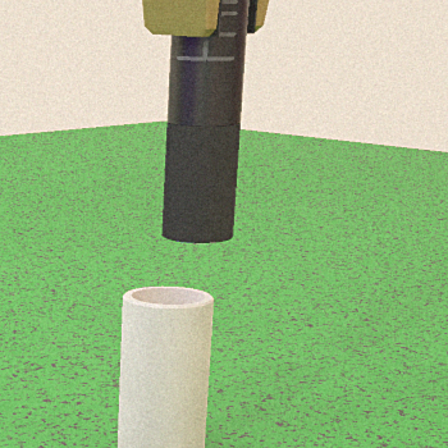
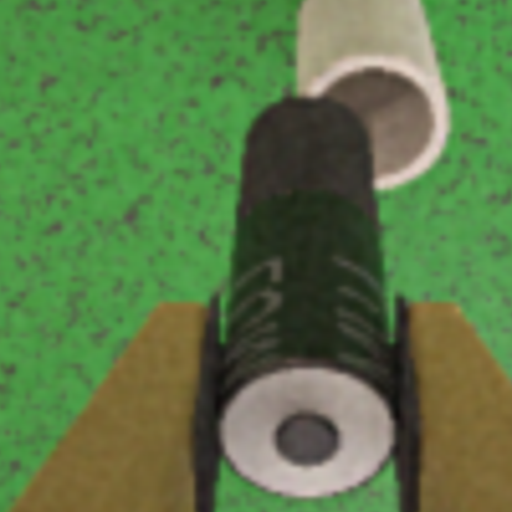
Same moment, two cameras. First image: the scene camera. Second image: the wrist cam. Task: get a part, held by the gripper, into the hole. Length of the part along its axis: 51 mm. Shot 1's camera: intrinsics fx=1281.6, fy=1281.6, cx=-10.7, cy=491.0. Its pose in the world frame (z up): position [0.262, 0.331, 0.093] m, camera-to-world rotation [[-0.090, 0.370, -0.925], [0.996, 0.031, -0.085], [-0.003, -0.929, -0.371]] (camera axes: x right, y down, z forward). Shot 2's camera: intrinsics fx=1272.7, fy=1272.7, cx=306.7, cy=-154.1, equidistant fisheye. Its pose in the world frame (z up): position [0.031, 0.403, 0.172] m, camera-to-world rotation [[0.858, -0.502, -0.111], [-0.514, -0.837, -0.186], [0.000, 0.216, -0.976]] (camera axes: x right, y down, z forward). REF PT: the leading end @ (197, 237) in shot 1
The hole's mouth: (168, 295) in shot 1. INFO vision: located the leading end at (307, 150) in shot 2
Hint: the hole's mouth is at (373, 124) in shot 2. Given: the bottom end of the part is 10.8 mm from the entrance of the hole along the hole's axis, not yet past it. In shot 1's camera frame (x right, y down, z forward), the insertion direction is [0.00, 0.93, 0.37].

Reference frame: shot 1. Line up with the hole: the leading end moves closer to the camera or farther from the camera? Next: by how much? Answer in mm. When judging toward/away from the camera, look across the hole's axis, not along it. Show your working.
Shot 1: leading end at (197, 237), hole at (168, 295)
Shot 2: leading end at (307, 150), hole at (373, 124)
Let g be the gap along the axis, d the offset away from shot 1's camera, and s the offset to the right in shot 1
s ≈ 5.2 mm
In shot 1 it looks 11.9 mm out along the axis: 0.97 g + 0.23 d = 11.9
In shot 2 it looks -7.6 mm across the axis (right is positive): -0.94 d - 0.35 s = -7.6
Solving: g = 10.8 mm, d = 6.1 mm
Answer: Closer, 6.1 mm
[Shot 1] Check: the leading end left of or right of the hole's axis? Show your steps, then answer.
Leading end at (197, 237), hole at (168, 295)
Gap along the axis ≈ 10.8 mm
Pushed straight in, it lands at (194, 289)
Its miss has a component of 25.6 px right
Scale that way ≈ 4.96 px/mm
Offset = 25.6 / 4.96 = 5.2 mm
Answer: Right
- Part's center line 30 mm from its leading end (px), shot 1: (206, 82)
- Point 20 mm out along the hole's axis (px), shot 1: (173, 195)
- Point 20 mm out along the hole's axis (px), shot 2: (382, 203)
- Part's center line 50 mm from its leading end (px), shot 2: (307, 434)
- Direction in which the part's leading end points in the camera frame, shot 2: [0.00, -0.22, 0.98]
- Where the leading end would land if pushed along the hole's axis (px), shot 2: (307, 111)
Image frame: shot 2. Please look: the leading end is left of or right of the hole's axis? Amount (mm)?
Left, 7.7 mm
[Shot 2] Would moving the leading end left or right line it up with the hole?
Right
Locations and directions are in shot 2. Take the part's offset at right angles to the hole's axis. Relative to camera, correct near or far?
Far
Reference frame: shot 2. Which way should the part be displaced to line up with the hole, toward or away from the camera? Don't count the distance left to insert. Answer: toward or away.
away
